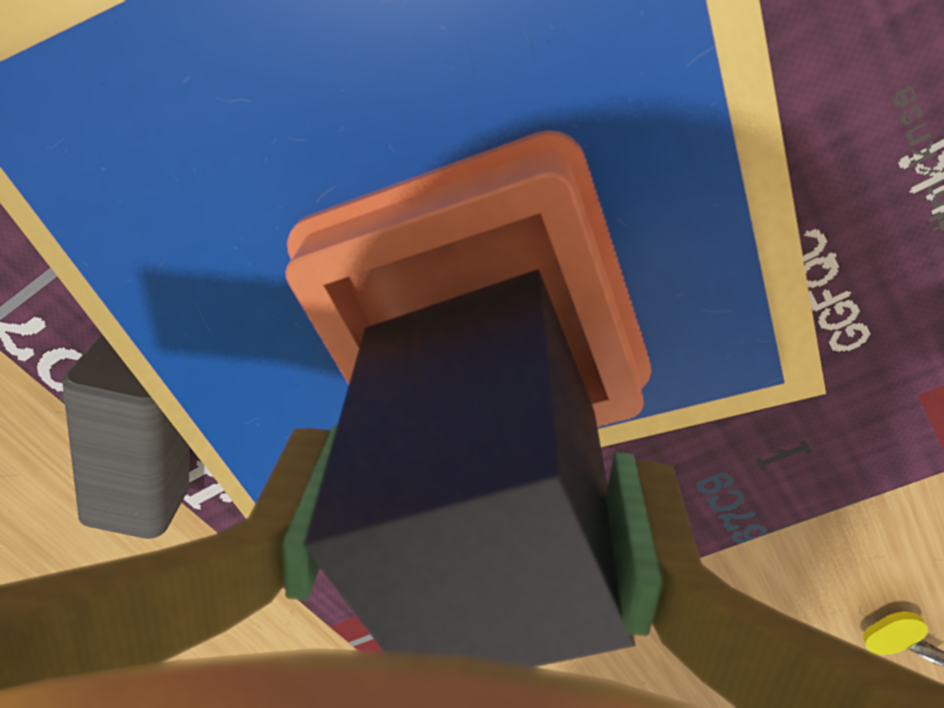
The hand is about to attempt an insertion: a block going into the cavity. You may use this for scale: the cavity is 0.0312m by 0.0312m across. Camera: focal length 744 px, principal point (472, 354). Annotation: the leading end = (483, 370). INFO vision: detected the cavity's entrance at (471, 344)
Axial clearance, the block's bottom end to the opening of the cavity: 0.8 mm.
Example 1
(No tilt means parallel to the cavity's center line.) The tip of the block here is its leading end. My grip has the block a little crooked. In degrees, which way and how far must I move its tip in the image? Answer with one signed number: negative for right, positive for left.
-3°

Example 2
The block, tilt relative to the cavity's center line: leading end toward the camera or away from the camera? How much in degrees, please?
1° away

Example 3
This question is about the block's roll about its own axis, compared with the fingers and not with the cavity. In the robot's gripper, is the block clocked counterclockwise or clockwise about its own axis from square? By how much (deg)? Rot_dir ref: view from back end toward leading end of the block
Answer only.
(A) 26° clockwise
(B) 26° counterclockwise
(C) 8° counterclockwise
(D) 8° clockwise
B

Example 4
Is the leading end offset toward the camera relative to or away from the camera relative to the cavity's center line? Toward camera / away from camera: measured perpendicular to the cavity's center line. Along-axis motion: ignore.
Away

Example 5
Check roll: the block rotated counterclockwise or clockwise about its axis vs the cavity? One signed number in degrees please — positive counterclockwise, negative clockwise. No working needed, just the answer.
0

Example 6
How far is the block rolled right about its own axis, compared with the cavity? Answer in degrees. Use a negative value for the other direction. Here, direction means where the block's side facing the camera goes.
0

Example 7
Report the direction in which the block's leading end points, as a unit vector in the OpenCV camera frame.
[0.03, -0.55, 0.83]

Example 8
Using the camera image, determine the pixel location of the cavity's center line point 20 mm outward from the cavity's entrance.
(458, 437)

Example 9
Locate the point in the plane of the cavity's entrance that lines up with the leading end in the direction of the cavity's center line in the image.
(484, 367)

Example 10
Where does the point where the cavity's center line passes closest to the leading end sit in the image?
(470, 347)
